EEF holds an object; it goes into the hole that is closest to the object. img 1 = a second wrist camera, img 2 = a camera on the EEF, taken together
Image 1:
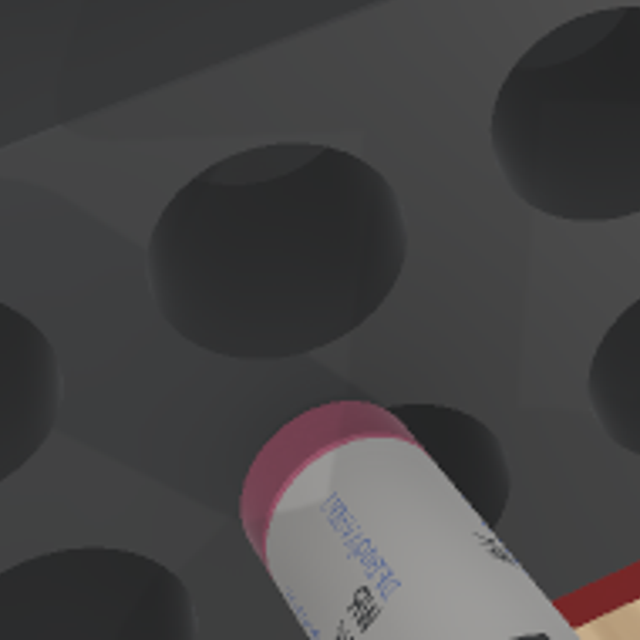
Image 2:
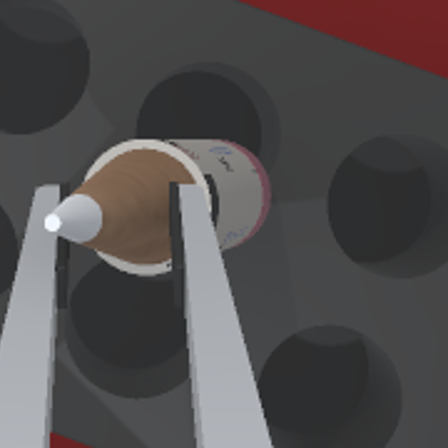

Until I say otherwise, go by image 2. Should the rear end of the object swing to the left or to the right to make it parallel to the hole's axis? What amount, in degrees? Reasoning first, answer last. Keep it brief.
Leading end at (217,194)
50 mm back along its center line: (141,207)
If it were straight, that would be at (245,208)
The difference has a component of 103.8 px to the left
At about 7.92 px/mm, that's 103.8 / 7.92 = 13.1 mm
Its rear end leans asin(13.1 / 50) = 15° that way, so its leading end points to the right
=> 15 degrees right
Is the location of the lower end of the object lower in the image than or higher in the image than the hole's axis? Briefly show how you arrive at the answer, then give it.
Leading end at (217,194), hole at (208,134)
Gap along the axis ≈ 3.1 mm
Pushed straight in, it lands at (216,193)
Its miss has a component of 59.3 px toward the bottom of the picture
Scale that way ≈ 6.16 px/mm
Offset = 59.3 / 6.16 = 9.6 mm
=> Lower
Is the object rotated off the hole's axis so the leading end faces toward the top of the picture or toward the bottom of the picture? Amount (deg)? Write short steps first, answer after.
Leading end at (217,194)
50 mm back along its center line: (141,207)
If it were straight, that would be at (245,208)
The difference has a component of 0.0 px toward the top of the picture
At about 7.93 px/mm, that's 0.0 / 7.93 = 0.0 mm
Its rear end leans asin(0.0 / 50) = 0° that way
=> 0 degrees
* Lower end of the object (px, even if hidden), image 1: (326,480)
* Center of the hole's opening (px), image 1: (395,500)
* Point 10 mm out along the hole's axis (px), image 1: (412,569)
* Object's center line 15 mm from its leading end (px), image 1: (382,558)
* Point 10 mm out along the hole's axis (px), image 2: (212,133)
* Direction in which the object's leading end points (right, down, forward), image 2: [0.27, 0.03, 0.96]
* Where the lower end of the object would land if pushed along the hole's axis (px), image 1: (322,460)
